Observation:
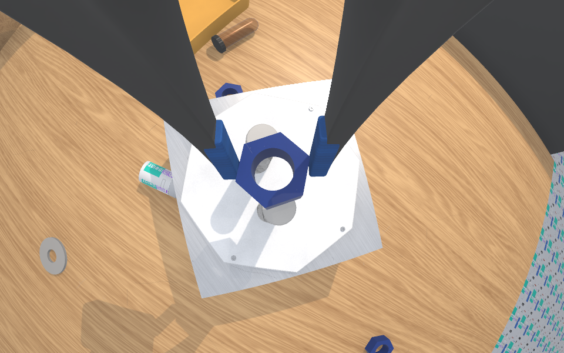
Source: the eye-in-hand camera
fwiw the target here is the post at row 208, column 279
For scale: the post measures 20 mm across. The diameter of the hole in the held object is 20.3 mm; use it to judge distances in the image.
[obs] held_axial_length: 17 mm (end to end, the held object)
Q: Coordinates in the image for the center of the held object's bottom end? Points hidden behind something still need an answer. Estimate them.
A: (273, 175)
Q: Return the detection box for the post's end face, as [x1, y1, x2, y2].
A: [263, 191, 295, 224]
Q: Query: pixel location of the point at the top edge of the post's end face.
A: (279, 191)
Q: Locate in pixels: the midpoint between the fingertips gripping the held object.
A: (274, 169)
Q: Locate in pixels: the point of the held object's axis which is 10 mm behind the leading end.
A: (273, 171)
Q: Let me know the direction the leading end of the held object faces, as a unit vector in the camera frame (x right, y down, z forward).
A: [0.01, 0.15, 0.99]
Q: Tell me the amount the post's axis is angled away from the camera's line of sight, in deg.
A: 8
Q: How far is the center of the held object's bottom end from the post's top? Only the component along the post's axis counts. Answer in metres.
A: Unclear from nearly end-on: probably 0.007 to 0.023 m. A side view would help.
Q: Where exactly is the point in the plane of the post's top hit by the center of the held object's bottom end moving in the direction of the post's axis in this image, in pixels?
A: (272, 177)
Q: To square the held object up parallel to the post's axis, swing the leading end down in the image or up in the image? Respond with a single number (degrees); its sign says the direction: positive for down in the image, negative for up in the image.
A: -2
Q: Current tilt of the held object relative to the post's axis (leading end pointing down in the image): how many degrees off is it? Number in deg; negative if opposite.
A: 2
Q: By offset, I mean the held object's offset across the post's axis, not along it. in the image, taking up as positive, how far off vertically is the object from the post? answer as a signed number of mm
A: +17 mm
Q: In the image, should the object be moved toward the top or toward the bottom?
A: Bottom
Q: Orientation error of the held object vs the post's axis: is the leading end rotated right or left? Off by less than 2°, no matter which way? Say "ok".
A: Right
